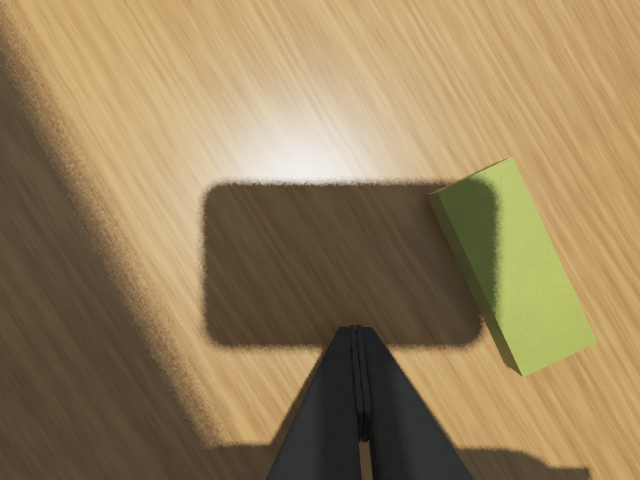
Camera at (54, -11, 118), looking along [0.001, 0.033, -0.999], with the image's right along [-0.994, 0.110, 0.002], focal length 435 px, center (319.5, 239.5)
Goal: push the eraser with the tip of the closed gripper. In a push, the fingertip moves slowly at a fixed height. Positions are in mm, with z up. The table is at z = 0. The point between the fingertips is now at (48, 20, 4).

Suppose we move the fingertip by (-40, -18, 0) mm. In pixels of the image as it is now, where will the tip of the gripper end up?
(497, 253)

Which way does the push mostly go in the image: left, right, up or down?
right

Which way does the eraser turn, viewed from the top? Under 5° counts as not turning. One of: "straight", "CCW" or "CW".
CW
